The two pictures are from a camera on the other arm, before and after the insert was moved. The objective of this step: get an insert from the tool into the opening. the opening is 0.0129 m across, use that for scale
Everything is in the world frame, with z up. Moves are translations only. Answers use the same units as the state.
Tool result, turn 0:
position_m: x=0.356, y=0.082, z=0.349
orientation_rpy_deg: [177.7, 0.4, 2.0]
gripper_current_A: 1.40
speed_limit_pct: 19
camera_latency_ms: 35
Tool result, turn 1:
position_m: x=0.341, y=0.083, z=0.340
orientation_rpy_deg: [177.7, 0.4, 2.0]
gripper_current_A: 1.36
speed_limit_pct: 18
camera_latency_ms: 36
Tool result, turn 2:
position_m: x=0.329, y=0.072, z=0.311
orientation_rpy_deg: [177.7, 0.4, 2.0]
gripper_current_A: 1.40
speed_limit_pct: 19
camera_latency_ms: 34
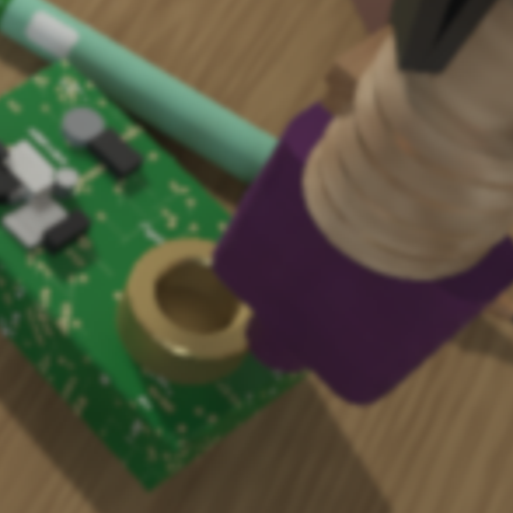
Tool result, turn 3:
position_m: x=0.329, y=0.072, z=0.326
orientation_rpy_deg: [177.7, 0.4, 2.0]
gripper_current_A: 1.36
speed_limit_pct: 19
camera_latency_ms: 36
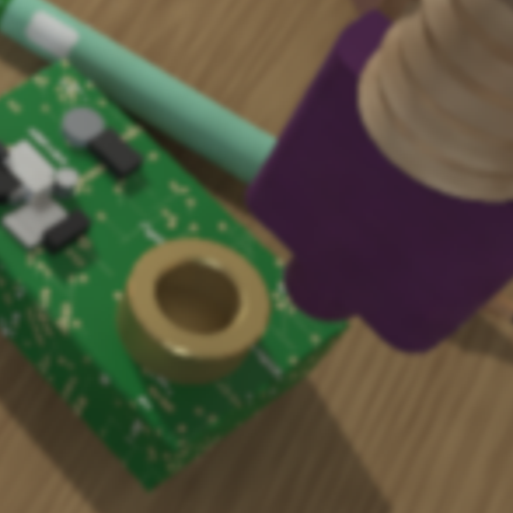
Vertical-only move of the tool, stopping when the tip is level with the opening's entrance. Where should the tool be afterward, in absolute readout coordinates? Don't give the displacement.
x=0.329, y=0.072, z=0.308

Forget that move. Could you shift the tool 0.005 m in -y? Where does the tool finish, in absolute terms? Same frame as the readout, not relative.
x=0.329, y=0.067, z=0.326
